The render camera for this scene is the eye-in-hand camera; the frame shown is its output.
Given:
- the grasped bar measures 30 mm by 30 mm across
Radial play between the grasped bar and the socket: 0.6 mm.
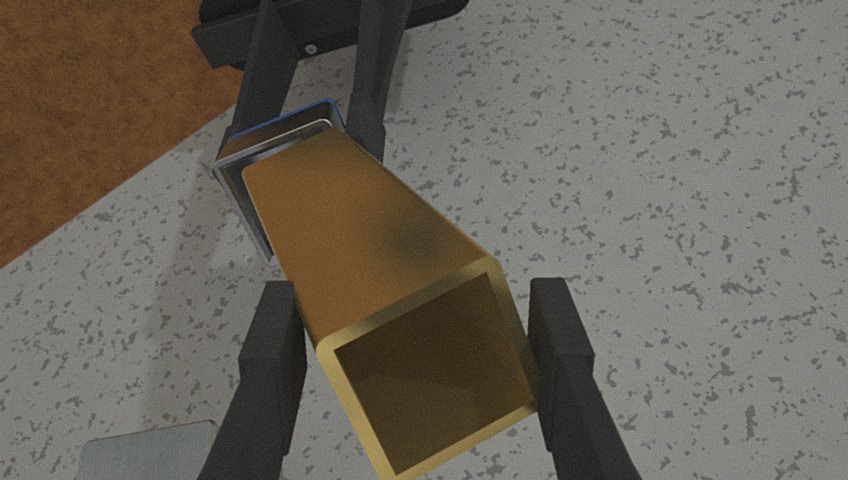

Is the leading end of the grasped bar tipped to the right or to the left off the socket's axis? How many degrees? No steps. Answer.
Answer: left, 13°
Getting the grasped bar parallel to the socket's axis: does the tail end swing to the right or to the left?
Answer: left
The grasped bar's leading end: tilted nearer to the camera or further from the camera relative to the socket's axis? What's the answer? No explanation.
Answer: further
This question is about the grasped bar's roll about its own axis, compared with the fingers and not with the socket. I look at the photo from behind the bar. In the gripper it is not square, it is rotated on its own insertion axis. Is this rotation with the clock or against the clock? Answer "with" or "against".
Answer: against
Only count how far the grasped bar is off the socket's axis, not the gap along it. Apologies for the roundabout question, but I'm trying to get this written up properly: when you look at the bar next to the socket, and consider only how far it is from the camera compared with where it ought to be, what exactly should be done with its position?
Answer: Move it farther from the camera
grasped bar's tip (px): (311, 194)
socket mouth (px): (296, 196)
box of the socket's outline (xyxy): [224, 130, 364, 257]
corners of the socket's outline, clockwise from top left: (224, 169), (322, 130), (364, 221), (271, 257)
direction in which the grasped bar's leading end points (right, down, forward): [-0.31, -0.31, 0.90]
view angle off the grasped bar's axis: 18°
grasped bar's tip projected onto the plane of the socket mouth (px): (314, 179)
